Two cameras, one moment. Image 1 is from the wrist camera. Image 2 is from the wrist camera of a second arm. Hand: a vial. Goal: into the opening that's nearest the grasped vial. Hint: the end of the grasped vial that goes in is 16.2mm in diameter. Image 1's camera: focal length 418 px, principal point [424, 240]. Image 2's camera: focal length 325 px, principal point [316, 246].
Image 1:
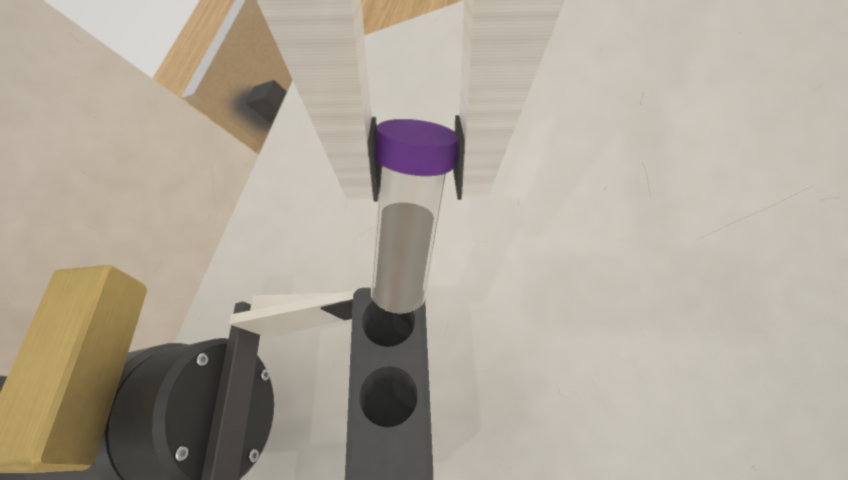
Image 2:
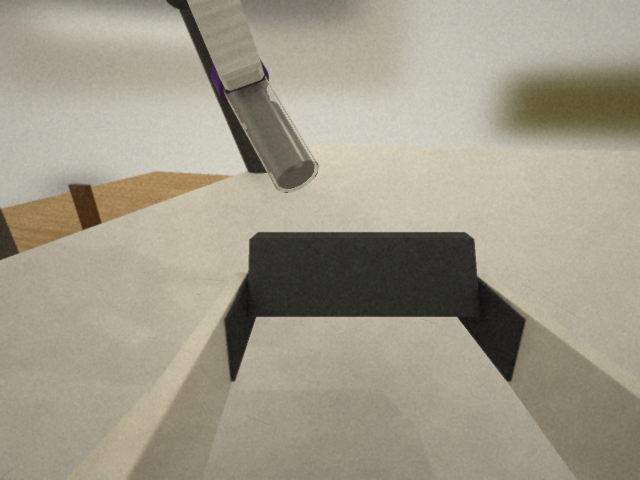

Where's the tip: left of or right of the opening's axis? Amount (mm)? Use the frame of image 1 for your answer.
3.4 mm right
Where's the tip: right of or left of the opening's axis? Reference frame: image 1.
right
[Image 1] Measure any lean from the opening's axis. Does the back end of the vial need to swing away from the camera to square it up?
No
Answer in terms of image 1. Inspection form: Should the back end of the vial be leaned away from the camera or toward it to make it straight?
The back end should be leaned 28° toward the camera.
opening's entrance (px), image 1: [388, 320]
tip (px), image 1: [397, 296]
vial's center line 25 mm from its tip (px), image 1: [406, 223]
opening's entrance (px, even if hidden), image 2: [298, 238]
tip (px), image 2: [298, 179]
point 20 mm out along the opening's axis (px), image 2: [298, 177]
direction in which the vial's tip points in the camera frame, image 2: [0.47, 0.85, -0.25]
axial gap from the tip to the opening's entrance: 20.7 mm
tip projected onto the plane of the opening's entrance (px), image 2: [298, 240]
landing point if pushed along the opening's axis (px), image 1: [398, 319]
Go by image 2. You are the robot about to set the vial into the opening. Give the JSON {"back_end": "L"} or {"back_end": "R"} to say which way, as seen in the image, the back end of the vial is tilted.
{"back_end": "L"}
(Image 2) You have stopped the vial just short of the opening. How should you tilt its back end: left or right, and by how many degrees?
Right, 28°
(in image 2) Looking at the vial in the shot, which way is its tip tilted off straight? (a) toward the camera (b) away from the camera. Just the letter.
a
